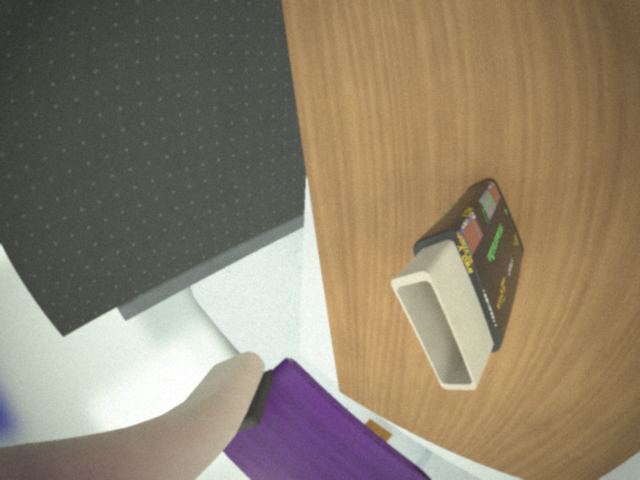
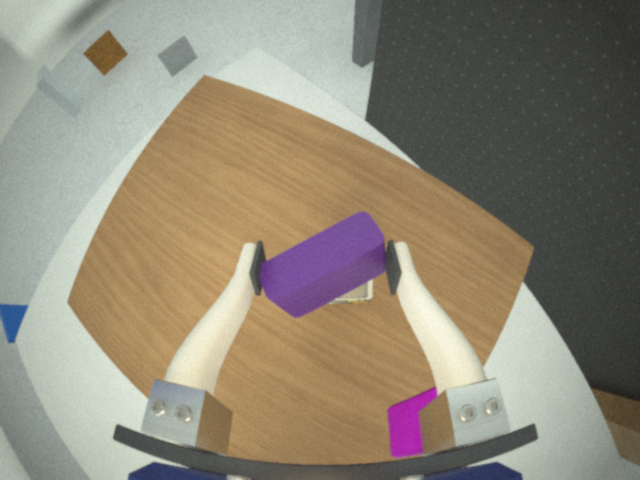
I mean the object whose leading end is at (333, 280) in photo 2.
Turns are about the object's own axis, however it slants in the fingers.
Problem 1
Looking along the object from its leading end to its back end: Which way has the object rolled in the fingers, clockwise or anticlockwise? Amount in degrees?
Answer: 24° clockwise
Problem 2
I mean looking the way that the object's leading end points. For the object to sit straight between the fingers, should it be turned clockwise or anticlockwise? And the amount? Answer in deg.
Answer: 24° clockwise
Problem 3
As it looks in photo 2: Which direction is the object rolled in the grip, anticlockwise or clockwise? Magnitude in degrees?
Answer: 24° anticlockwise
